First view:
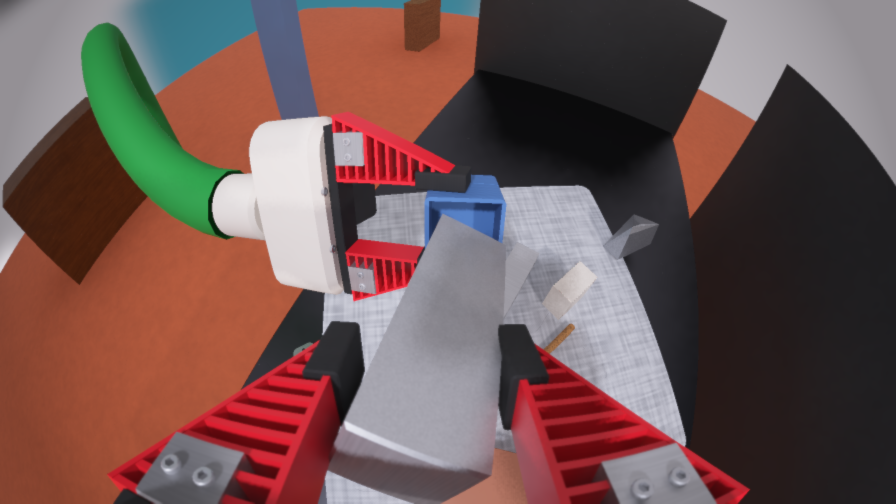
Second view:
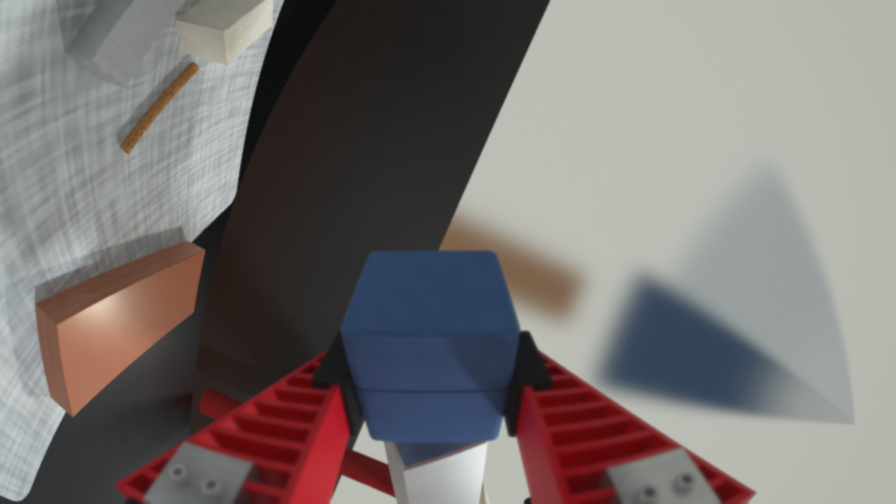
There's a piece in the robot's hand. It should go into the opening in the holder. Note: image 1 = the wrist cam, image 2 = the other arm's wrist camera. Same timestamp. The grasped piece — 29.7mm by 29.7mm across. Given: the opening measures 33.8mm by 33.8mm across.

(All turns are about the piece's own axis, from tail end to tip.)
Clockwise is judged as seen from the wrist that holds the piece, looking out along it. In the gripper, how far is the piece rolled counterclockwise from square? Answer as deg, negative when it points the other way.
-23
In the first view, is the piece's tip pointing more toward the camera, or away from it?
Away
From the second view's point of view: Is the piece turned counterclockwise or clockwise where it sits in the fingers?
Counterclockwise
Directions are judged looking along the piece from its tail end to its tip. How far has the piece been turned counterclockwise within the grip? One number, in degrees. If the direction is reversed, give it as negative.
-23
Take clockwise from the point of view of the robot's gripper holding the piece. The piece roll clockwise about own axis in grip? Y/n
Yes
